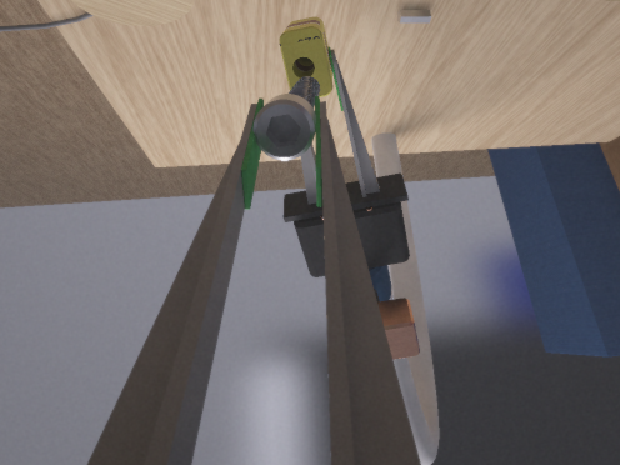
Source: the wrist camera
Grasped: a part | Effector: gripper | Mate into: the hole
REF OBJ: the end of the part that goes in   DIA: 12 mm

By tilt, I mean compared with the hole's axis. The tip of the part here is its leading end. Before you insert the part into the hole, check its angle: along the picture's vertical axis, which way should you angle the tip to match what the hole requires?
Up
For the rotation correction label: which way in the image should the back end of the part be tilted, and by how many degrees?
Right, 2.5°
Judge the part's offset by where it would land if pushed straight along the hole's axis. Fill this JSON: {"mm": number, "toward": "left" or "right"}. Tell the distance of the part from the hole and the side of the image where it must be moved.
{"mm": 5, "toward": "left"}
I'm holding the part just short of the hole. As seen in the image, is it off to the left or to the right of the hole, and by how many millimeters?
To the right, 5 mm
